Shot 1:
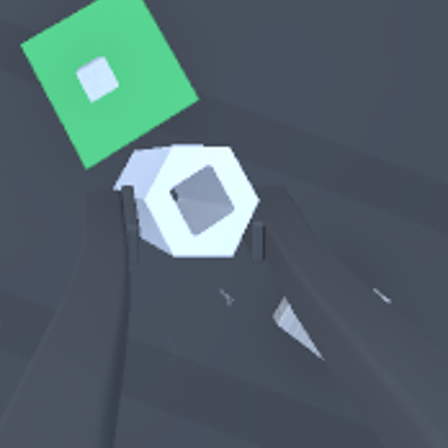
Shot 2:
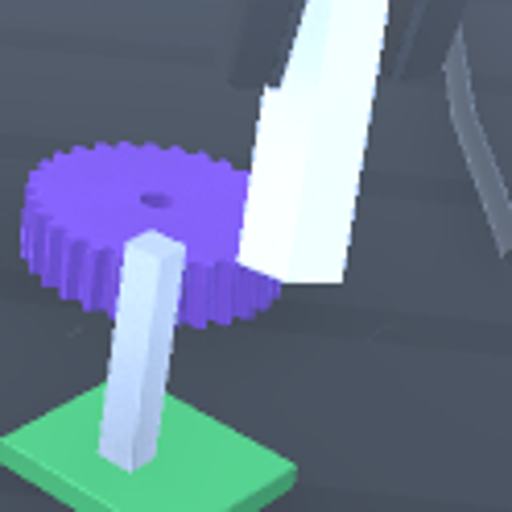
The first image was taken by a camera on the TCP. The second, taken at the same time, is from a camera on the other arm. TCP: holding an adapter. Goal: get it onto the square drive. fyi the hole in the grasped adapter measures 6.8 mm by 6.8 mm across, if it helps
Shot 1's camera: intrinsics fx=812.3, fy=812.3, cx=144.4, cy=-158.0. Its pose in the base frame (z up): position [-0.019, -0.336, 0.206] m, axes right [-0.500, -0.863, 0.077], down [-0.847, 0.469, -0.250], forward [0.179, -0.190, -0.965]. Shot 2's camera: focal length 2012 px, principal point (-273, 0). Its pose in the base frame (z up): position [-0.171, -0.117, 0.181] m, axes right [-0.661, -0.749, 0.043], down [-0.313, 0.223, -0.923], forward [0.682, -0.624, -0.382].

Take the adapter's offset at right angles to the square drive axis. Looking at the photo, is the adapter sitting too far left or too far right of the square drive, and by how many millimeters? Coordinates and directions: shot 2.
Too far right, 18.4 mm
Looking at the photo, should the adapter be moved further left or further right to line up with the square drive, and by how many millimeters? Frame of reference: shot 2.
Further left, 18.4 mm
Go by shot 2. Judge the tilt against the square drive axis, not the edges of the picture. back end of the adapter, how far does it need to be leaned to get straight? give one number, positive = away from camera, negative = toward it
-8.1°
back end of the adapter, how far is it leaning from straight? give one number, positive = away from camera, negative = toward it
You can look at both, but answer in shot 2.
+8.1°
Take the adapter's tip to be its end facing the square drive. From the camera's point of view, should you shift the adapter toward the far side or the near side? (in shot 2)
The far side
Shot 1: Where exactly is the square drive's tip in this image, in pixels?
(97, 79)
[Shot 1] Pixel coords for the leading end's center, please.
(154, 191)
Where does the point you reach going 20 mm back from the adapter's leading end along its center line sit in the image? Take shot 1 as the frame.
(173, 194)
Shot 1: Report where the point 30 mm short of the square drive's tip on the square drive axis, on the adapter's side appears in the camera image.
(101, 85)
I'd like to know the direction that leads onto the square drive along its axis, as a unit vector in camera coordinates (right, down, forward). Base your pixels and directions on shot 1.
[-0.08, 0.25, 0.97]
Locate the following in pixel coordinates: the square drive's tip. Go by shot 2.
(156, 244)
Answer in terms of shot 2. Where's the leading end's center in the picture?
(290, 264)
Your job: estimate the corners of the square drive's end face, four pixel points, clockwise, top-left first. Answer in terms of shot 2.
(124, 242), (151, 229), (187, 246), (160, 260)
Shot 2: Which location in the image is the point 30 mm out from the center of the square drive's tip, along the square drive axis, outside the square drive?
(182, 53)
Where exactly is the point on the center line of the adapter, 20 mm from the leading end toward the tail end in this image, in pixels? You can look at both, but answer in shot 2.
(313, 122)
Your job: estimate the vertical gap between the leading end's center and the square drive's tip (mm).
7.1
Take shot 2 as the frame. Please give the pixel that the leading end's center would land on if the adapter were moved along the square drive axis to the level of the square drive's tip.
(283, 310)
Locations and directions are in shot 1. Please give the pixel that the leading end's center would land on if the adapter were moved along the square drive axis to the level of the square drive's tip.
(151, 185)
